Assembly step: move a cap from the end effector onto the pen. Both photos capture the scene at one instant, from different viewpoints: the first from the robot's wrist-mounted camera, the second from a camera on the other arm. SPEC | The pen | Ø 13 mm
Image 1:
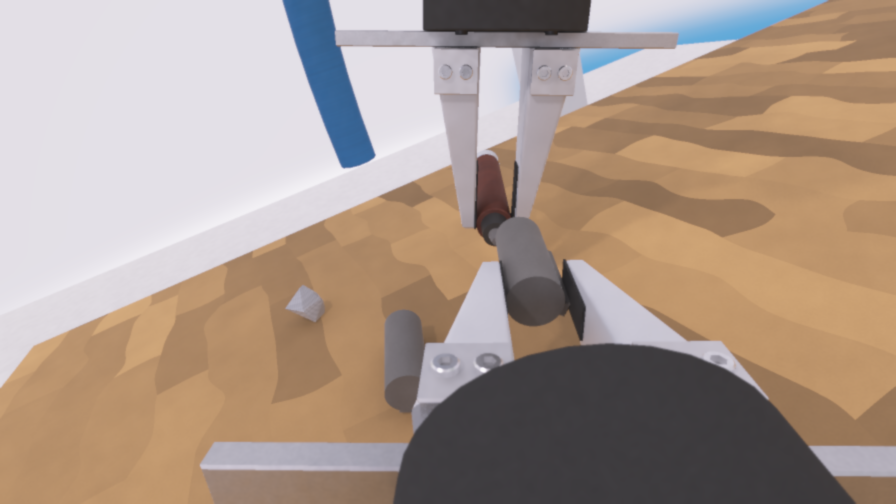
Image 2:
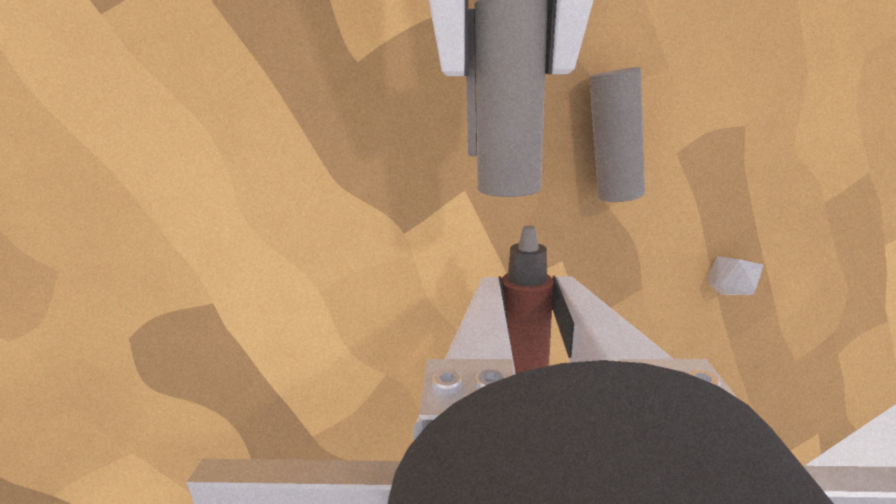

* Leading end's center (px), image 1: (518, 237)
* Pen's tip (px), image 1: (496, 241)
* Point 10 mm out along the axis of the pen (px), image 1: (498, 252)
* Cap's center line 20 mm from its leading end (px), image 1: (524, 260)
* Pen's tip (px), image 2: (529, 227)
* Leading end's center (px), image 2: (509, 189)
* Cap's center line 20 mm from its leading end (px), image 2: (509, 117)
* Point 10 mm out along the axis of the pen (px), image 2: (529, 196)
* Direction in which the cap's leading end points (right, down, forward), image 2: [0.04, 0.93, 0.36]
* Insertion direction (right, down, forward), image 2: [0.03, 0.94, 0.35]
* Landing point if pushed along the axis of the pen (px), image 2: (508, 236)
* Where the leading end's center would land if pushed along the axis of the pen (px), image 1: (514, 223)

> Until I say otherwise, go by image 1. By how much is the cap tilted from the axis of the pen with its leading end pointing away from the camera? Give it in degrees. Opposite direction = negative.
1

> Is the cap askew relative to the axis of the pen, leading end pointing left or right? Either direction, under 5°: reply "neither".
neither

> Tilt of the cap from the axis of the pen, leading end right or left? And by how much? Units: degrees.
1° left

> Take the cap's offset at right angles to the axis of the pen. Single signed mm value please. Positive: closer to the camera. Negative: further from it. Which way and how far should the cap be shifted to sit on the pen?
-7.0

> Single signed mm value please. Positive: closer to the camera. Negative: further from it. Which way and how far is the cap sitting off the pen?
7.0
